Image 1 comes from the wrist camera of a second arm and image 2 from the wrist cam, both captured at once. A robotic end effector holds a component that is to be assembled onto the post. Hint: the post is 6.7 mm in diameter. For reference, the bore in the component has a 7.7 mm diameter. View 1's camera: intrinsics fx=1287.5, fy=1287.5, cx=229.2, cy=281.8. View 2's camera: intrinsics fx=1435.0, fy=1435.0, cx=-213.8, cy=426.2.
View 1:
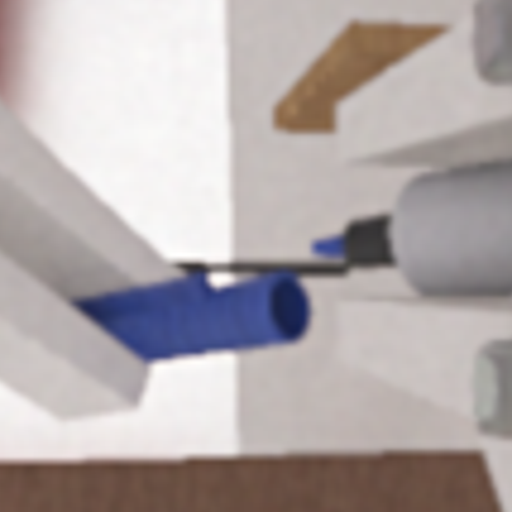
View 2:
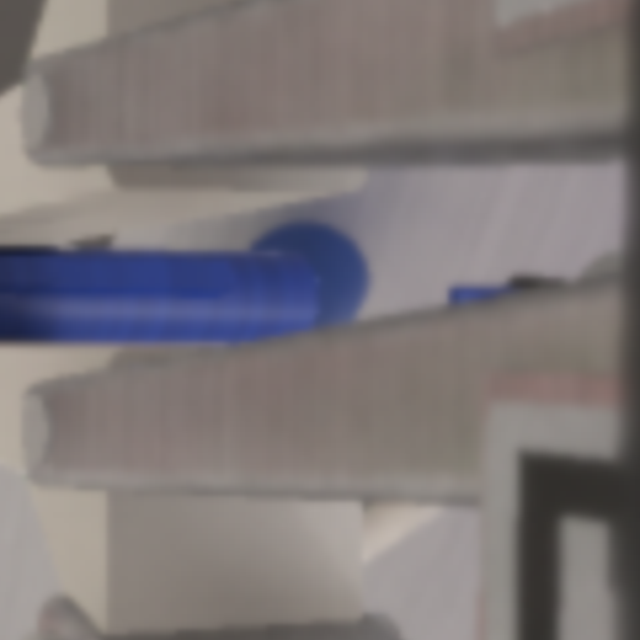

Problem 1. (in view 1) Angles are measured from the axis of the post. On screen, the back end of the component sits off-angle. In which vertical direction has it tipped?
Down
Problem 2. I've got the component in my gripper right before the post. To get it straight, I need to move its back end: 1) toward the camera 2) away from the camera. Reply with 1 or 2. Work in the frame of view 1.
2
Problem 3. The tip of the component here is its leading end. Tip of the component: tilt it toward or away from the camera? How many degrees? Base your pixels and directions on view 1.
Toward, 5°
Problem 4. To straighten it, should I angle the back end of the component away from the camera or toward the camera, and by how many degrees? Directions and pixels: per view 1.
Away from the camera, 5 degrees
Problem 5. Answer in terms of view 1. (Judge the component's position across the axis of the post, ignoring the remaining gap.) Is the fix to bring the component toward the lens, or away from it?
Toward the lens, 6 mm.
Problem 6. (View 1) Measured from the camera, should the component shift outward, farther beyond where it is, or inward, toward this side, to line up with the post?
Inward
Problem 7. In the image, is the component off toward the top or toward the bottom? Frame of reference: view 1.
Bottom
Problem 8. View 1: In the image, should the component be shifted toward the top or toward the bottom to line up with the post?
Toward the top
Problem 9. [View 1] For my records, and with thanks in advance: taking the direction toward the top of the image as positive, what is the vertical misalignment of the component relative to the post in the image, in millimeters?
-7 mm
